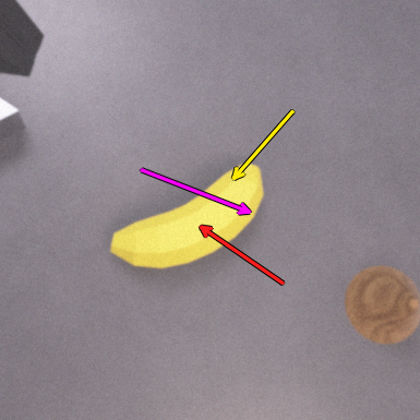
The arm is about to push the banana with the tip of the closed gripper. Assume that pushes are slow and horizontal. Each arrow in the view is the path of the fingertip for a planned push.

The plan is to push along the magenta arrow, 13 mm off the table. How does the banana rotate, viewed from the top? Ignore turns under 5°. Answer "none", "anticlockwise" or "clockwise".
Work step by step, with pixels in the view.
The push goes from (142, 170) to (248, 211).
In the view, it goes mostly right.
The center of mass is at (196, 222).
The push's line passes above the center of mass.
Pushing right, above the center of mass, turns it clockwise.
Answer: clockwise
